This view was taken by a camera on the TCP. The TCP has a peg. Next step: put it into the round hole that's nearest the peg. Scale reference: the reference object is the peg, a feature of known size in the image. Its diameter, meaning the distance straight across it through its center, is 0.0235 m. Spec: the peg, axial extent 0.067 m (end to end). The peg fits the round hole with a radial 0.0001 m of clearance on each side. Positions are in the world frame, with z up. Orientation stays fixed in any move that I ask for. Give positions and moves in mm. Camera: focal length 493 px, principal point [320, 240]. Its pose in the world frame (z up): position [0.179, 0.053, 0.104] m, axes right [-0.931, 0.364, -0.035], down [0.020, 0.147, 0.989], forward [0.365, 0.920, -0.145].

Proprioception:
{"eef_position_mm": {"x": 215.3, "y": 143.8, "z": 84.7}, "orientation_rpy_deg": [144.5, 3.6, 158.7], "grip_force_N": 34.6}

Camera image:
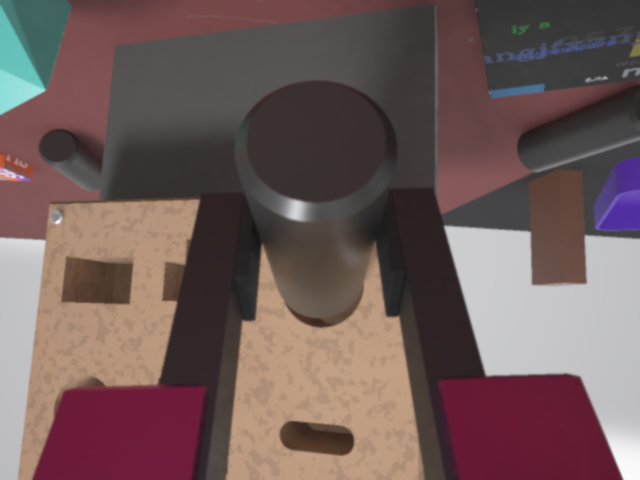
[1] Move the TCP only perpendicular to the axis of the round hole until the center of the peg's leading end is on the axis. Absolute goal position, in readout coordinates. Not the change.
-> {"x": 215.8, "y": 143.7, "z": 86.6}

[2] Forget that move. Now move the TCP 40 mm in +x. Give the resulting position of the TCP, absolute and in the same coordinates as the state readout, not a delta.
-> {"x": 255.3, "y": 143.8, "z": 84.7}
